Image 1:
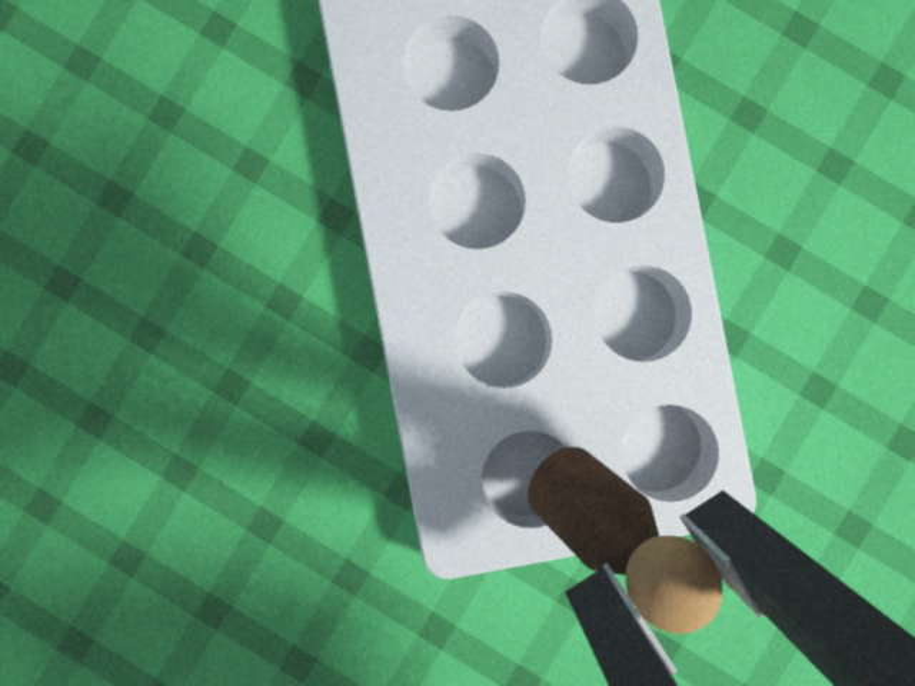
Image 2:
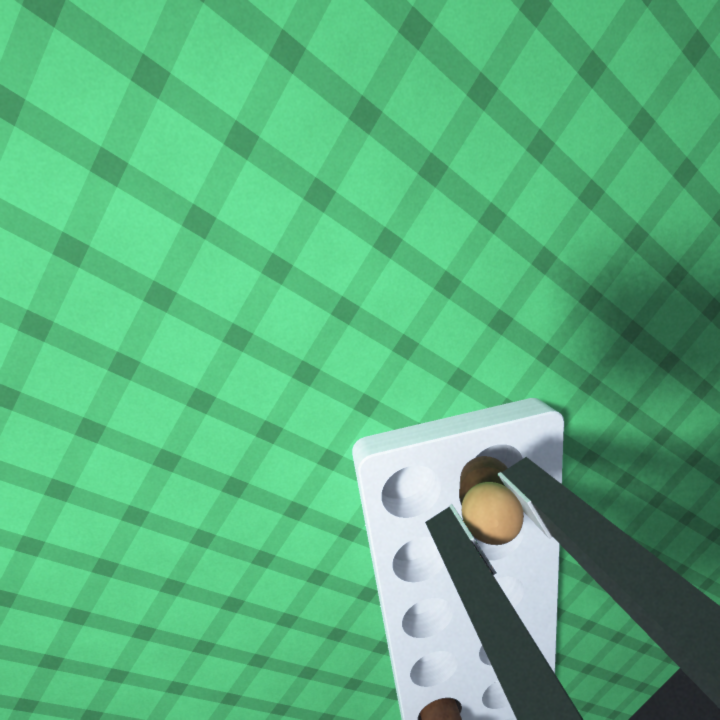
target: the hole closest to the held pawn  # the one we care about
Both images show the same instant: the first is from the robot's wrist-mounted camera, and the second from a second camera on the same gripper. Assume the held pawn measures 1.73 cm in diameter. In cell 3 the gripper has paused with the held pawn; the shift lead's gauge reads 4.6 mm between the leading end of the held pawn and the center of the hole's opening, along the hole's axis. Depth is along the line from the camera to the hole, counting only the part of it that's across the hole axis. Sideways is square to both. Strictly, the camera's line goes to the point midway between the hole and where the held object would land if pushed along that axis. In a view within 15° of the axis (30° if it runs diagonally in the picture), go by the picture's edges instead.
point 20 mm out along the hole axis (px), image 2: (528, 508)
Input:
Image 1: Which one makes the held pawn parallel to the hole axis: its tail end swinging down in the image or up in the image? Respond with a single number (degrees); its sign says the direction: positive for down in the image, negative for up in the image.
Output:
-20
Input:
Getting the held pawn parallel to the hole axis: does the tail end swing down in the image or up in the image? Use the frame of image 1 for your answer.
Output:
up
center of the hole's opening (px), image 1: (530, 479)
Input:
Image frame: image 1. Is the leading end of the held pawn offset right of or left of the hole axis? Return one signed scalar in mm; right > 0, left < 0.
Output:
6.0
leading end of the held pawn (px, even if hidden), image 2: (485, 481)
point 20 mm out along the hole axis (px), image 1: (541, 501)
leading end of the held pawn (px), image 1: (561, 481)
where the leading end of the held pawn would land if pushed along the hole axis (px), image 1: (557, 477)
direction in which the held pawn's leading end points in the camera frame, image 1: [-0.43, -0.33, 0.84]
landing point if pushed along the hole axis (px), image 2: (479, 473)
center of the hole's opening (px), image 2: (495, 470)
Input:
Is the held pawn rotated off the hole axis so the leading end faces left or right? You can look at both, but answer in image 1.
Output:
left
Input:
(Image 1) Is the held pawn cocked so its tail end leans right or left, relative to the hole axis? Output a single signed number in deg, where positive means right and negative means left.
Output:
26
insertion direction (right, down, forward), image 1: [0.01, 0.01, 1.00]
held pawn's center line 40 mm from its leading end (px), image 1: (704, 611)
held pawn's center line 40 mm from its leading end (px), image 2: (493, 522)
